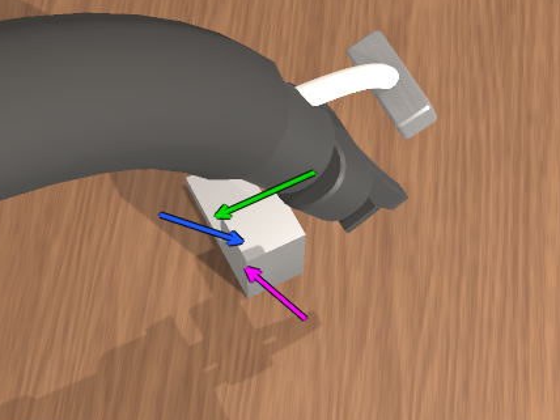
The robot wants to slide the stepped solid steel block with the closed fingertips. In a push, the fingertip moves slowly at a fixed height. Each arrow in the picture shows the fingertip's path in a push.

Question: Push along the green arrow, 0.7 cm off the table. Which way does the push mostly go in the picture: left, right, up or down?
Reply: left

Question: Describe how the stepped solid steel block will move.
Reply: It slides, and turns counterclockwise by about 45° (seen from above).
